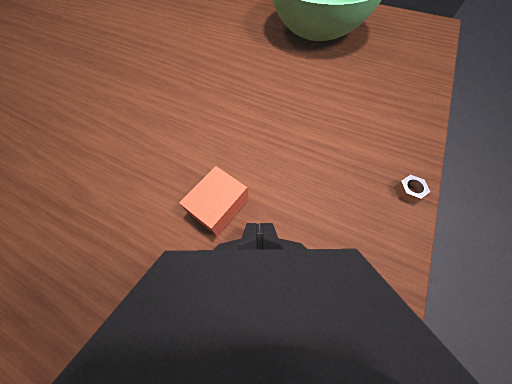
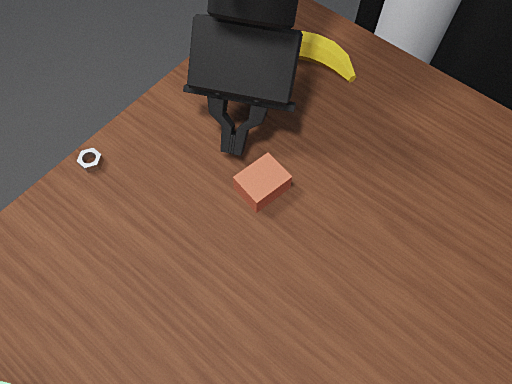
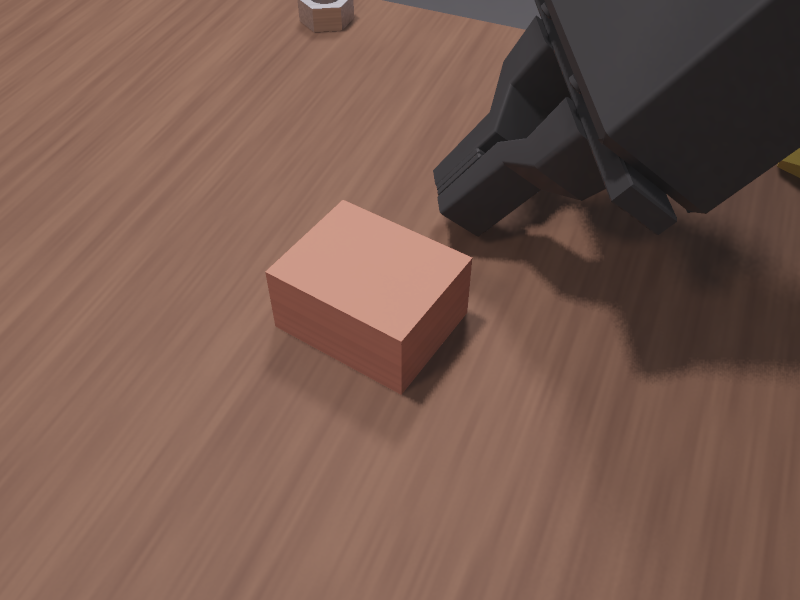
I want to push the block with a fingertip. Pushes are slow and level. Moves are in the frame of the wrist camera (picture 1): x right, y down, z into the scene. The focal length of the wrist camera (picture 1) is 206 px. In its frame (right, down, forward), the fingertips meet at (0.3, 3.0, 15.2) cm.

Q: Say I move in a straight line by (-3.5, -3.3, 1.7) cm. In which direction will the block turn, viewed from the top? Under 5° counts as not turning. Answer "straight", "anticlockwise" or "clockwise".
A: anticlockwise

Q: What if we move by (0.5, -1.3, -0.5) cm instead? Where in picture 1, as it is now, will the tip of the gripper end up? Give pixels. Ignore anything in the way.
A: (266, 215)

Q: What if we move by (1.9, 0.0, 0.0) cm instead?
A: (286, 232)

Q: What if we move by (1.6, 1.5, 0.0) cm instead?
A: (281, 253)

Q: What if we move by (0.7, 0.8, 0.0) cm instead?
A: (269, 244)
